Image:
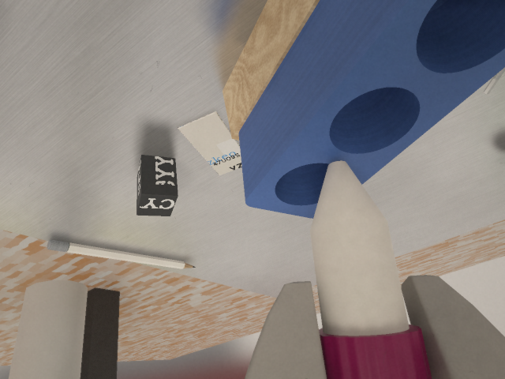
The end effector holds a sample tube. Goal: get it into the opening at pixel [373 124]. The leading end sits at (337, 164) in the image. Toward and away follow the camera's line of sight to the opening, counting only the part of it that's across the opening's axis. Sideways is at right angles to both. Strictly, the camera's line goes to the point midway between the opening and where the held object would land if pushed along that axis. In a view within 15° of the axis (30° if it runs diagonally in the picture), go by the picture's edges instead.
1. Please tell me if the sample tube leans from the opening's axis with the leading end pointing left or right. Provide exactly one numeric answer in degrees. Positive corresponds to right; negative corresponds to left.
9

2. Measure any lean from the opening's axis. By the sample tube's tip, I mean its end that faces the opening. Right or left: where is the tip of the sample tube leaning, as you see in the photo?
right

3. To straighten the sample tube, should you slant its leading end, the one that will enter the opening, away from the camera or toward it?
away

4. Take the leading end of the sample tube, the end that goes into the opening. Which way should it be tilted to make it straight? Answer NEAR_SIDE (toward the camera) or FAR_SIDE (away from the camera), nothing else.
FAR_SIDE

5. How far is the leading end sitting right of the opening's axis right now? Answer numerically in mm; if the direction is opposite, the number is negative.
-13.8

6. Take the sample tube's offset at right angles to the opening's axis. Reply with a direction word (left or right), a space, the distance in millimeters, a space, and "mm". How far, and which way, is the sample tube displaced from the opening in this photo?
left 13.8 mm

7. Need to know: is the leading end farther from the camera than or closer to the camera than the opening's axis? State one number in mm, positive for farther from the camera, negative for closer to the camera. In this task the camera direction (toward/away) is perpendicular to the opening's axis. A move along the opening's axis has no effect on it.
9.1

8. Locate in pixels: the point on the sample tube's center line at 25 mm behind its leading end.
(350, 242)

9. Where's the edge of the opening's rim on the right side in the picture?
(419, 105)

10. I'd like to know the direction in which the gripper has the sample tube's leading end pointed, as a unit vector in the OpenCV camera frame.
[-0.08, -0.95, 0.30]

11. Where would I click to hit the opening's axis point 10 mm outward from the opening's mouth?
(384, 149)

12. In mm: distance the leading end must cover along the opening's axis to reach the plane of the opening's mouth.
2.3 mm

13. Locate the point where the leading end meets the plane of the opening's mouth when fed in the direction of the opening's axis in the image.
(335, 158)

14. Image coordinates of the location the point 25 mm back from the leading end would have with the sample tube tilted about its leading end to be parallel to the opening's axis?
(359, 233)

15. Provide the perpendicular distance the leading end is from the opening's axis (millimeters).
16.5
